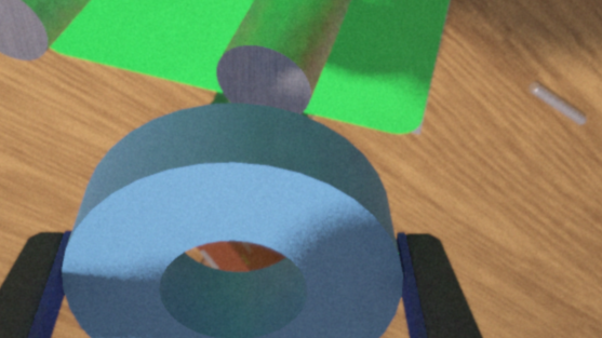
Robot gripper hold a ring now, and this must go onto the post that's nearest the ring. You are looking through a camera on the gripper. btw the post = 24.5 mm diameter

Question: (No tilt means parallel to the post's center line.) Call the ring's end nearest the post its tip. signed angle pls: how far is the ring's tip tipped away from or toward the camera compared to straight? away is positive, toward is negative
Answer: +15°

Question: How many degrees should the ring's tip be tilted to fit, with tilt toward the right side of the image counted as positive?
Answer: 14°

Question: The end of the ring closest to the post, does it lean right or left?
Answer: It leans left.

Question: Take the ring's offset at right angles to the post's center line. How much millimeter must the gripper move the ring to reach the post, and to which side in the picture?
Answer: 7.9 mm to the left

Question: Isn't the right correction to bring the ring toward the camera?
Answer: No
